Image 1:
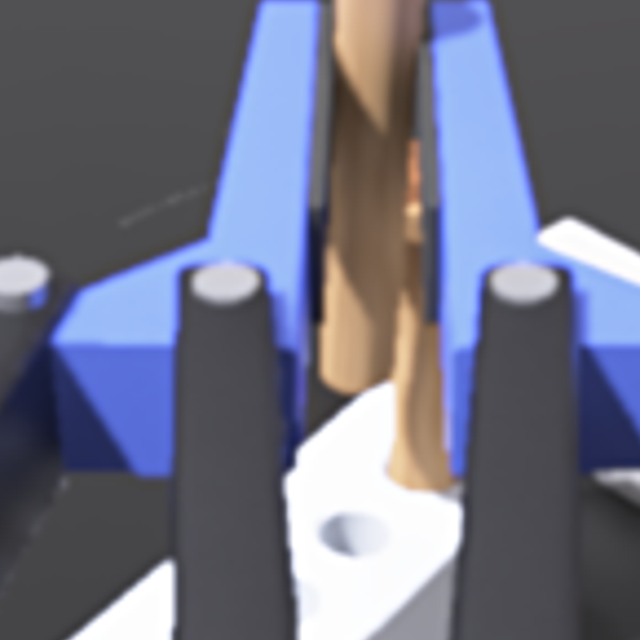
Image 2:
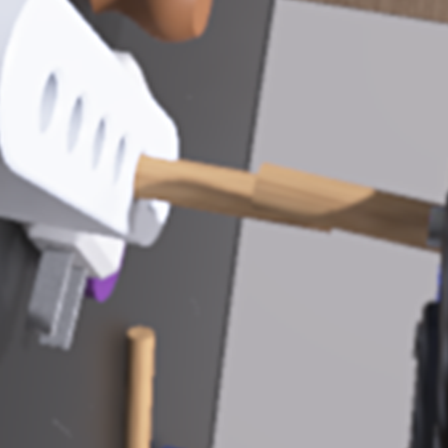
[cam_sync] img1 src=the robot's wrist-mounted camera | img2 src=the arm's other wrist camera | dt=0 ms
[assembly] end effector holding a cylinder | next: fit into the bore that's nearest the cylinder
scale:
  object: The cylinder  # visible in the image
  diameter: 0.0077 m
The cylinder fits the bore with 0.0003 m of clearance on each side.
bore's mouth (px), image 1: (355, 529)
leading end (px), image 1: (358, 368)
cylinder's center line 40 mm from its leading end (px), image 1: (377, 48)
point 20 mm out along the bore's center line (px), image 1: (358, 389)
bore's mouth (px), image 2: (122, 161)
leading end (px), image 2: (259, 186)
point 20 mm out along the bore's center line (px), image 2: (242, 183)
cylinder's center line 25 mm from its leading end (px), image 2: (413, 222)
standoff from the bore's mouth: 22.8 mm
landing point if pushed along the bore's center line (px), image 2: (122, 161)
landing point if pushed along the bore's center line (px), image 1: (355, 528)

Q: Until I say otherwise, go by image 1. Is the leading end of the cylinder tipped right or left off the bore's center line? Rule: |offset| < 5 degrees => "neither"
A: neither

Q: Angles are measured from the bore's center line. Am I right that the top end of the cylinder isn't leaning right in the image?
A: No

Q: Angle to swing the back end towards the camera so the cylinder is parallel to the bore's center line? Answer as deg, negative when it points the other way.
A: -4

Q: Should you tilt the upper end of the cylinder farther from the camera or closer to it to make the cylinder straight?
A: farther

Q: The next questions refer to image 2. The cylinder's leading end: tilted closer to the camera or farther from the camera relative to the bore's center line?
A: farther

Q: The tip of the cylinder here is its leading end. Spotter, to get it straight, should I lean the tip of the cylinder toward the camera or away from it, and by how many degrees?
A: Toward the camera, 3°
